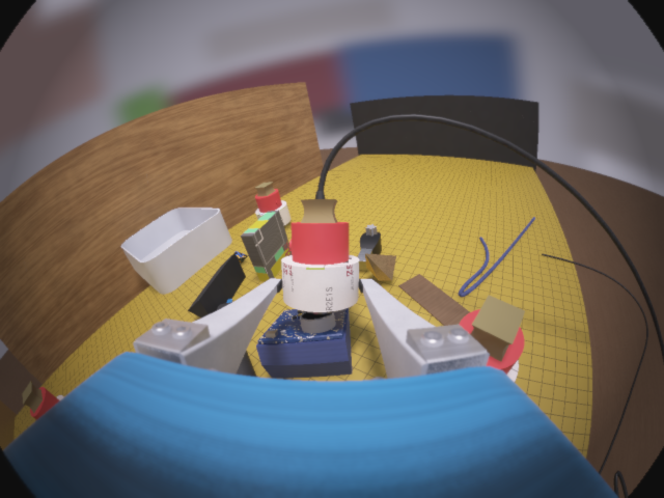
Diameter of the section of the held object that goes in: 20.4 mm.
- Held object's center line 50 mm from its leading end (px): (320, 239)
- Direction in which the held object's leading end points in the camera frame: [0.00, 0.99, 0.15]
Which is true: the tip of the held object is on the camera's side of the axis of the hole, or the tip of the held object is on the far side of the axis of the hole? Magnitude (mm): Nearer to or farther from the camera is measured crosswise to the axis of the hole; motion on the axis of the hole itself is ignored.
Can't tell exactly from this view: probably between 9.0 mm to the camera's side and 2.0 mm to the far side. I'd look again from closer, or from another side.
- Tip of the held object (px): (320, 308)
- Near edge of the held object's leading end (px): (321, 314)
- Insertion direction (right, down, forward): [0.16, 0.99, 0.06]
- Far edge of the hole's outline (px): (315, 309)
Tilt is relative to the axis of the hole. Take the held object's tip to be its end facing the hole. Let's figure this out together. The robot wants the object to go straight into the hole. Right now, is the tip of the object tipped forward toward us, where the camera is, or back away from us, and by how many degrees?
Back away from us, 6 degrees.
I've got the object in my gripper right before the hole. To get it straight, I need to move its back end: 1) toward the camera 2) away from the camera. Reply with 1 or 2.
2
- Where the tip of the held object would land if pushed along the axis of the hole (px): (321, 312)
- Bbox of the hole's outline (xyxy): [301, 308, 331, 319]
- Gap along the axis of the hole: 3.1 mm
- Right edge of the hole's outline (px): (331, 311)
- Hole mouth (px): (316, 313)
